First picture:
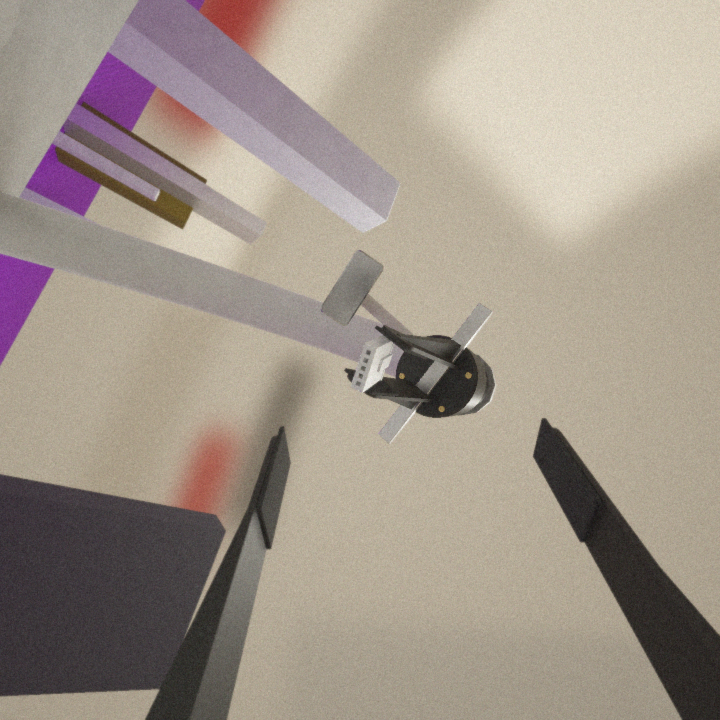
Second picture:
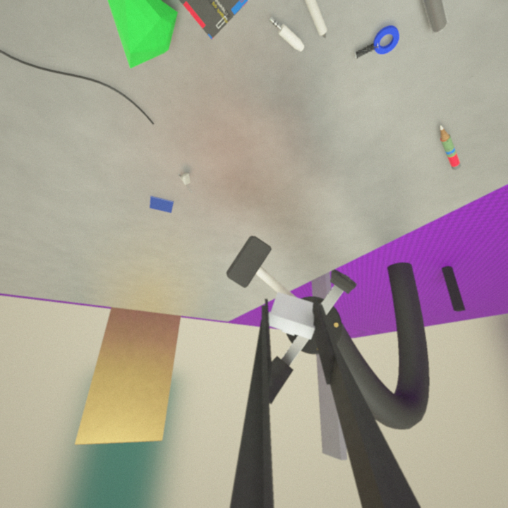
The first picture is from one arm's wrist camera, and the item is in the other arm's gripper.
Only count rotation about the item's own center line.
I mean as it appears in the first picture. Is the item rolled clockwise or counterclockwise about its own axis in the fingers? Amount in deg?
Counterclockwise, 15 degrees
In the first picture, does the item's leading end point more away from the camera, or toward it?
Toward
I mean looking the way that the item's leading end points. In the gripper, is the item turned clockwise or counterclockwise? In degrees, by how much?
Clockwise, 15 degrees
